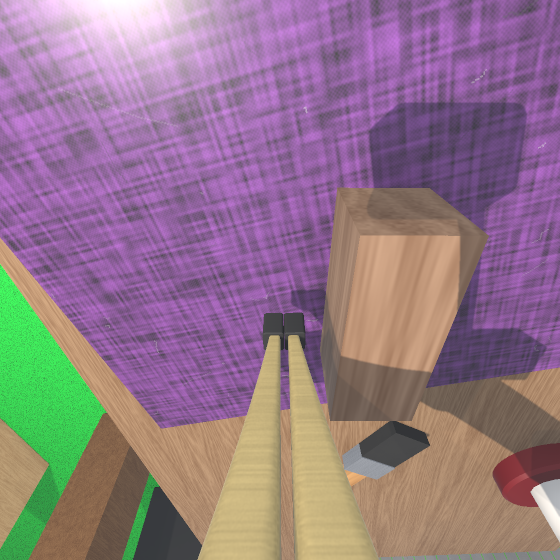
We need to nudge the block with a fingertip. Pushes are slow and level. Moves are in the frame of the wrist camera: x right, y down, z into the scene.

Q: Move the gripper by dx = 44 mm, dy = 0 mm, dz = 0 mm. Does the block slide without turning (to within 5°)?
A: Yes

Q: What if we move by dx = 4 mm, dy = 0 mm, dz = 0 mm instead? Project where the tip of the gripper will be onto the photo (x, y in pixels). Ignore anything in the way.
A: [292, 321]

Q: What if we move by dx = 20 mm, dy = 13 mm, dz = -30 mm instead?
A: [332, 361]

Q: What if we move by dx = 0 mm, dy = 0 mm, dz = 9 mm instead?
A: [283, 318]

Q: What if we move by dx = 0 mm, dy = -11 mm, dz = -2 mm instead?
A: [283, 299]

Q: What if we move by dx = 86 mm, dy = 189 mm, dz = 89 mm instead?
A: [389, 542]

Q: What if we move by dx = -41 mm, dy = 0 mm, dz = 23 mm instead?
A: [213, 315]
